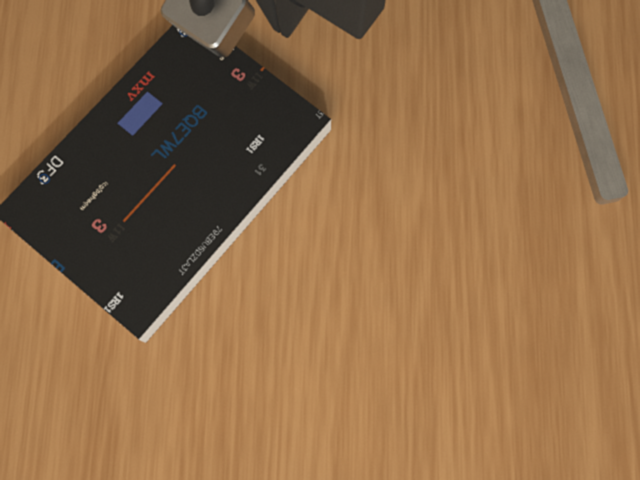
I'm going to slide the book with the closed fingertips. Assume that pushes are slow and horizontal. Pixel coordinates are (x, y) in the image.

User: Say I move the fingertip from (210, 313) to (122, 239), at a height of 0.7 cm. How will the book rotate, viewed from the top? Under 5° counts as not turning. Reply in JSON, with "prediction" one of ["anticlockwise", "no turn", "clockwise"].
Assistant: {"prediction": "clockwise"}
